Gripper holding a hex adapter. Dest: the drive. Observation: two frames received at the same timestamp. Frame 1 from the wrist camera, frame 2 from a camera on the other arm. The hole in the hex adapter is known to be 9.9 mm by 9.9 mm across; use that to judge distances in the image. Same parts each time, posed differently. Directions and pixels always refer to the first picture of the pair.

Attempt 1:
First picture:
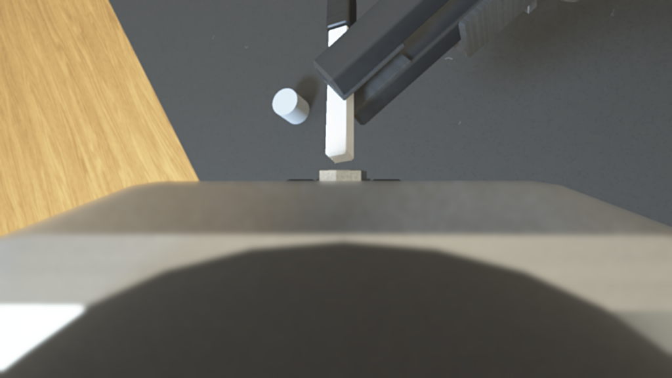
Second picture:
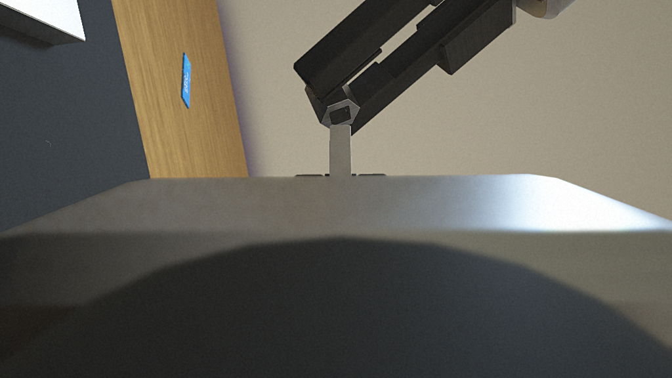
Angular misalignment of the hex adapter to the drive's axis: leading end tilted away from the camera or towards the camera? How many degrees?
towards, 22°

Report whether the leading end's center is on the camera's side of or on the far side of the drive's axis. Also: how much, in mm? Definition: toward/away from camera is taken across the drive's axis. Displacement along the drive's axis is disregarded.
camera's side, 0.8 mm

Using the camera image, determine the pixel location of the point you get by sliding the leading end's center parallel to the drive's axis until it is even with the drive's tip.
[343, 157]

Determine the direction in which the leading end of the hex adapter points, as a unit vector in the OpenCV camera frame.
[0.01, -1.00, -0.01]

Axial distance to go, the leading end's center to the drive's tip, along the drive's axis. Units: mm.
5.9 mm

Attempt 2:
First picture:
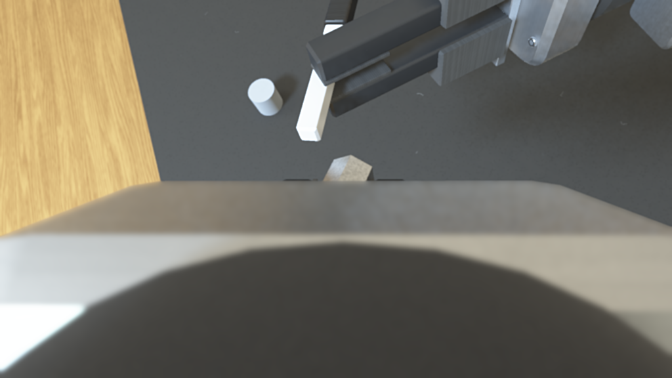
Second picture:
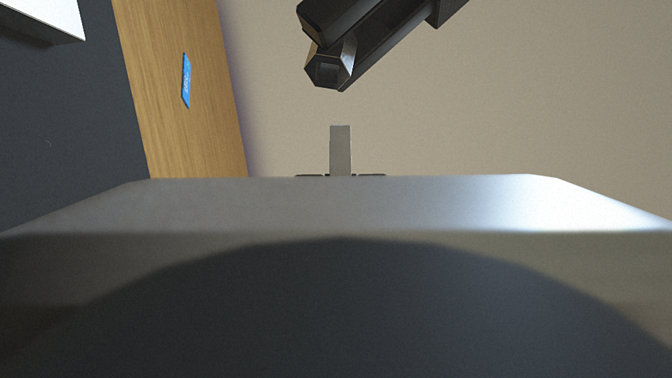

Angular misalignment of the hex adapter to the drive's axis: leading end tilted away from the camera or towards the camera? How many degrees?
away, 6°

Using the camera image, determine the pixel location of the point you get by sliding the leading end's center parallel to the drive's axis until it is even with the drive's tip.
[359, 145]

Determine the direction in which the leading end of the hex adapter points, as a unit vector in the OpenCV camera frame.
[0.38, -0.76, 0.52]

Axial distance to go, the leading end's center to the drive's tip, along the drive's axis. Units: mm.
13.1 mm

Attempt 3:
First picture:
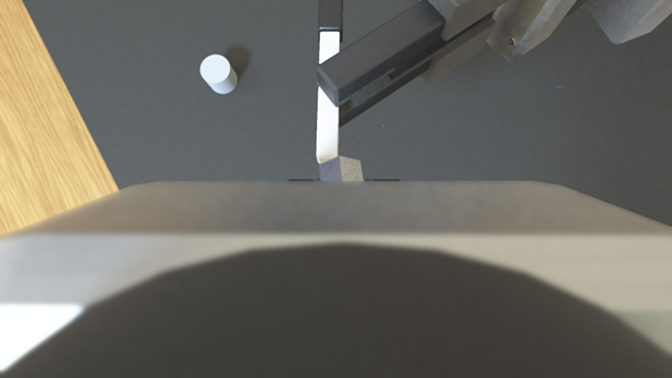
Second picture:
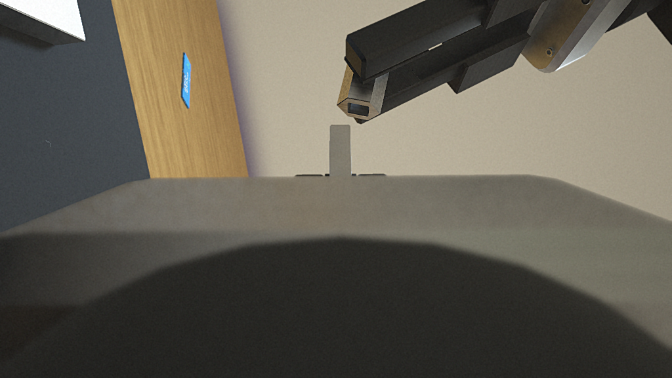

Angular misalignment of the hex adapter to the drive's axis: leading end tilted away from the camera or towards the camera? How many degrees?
away, 14°

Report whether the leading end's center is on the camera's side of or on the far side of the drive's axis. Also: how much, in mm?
camera's side, 8.5 mm

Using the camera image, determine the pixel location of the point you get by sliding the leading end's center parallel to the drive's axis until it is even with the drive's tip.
[339, 154]

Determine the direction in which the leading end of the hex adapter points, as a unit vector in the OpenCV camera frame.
[-0.10, -0.86, 0.50]

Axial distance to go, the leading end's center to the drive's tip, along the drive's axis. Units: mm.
6.4 mm

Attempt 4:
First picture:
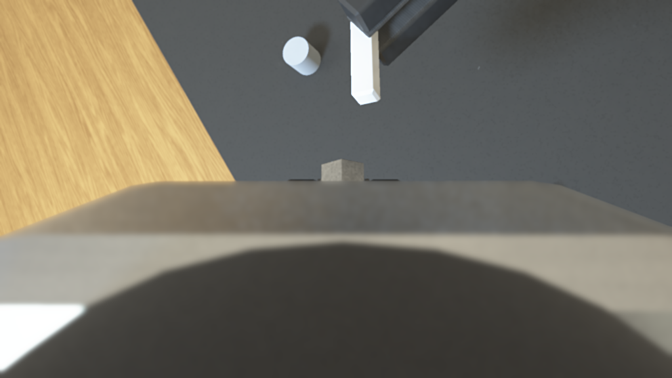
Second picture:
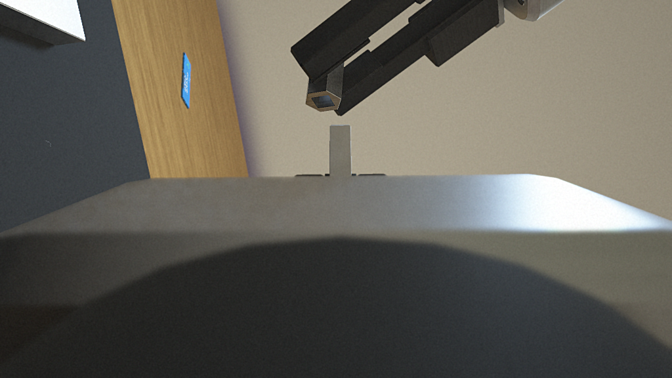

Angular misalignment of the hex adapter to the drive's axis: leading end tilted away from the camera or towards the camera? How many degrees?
away, 4°

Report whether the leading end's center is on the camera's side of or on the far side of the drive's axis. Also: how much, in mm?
far side, 13.4 mm

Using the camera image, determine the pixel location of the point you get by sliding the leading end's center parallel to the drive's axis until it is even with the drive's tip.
[343, 114]

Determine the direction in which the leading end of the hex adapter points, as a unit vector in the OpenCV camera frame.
[0.01, -0.94, 0.34]

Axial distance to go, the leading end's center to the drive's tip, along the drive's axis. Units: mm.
25.5 mm

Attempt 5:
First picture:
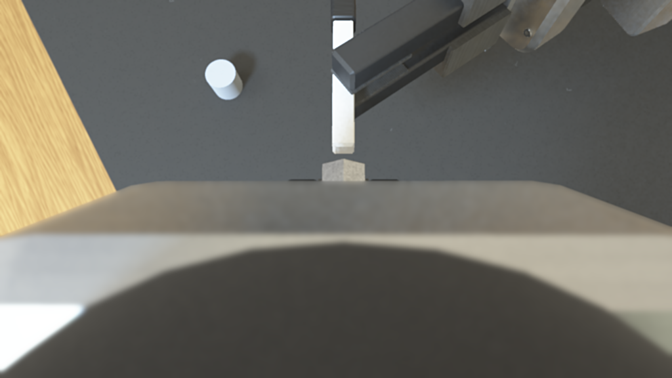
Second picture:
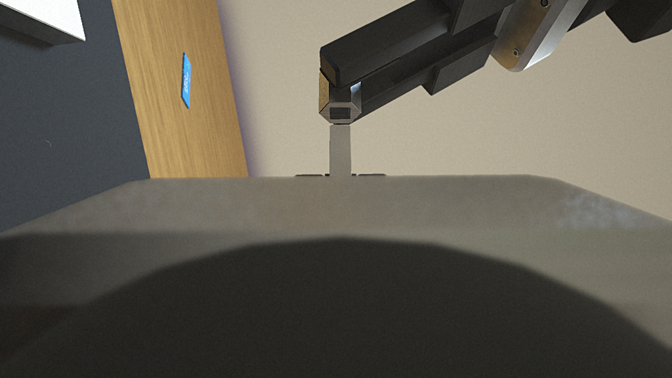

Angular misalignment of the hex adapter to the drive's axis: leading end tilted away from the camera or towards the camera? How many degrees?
0°

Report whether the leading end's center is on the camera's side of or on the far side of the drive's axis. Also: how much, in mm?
0.0 mm

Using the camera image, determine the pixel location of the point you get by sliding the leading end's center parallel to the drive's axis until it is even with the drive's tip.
[343, 150]

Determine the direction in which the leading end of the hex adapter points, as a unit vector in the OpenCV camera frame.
[0.01, -0.94, 0.34]

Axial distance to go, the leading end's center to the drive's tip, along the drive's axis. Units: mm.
8.5 mm

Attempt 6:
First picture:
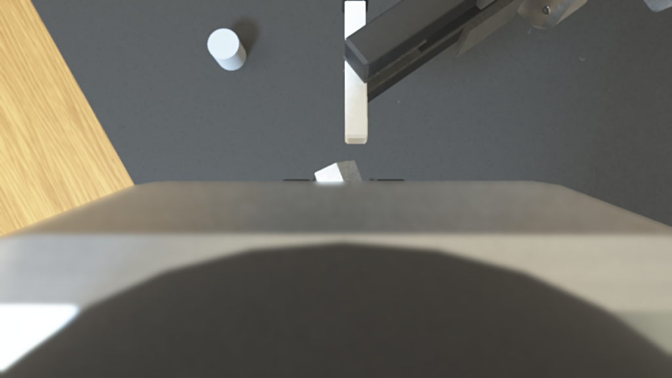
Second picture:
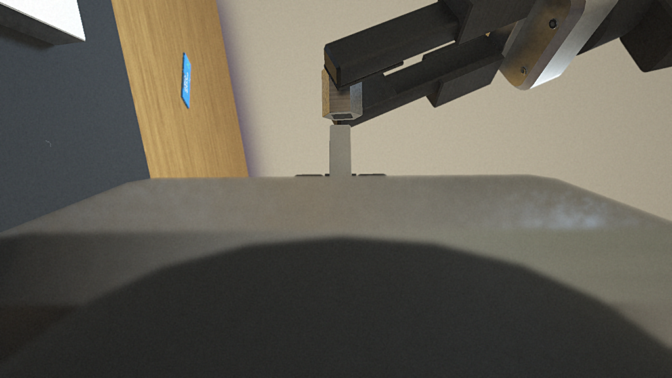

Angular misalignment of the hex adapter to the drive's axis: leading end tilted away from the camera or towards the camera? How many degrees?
towards, 1°

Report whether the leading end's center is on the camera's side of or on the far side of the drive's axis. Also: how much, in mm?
camera's side, 1.2 mm

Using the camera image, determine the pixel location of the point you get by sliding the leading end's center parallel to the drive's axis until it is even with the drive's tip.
[333, 140]

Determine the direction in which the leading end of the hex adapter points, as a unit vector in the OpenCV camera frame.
[-0.34, -0.92, 0.21]

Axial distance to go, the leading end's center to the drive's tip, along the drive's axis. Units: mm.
13.5 mm
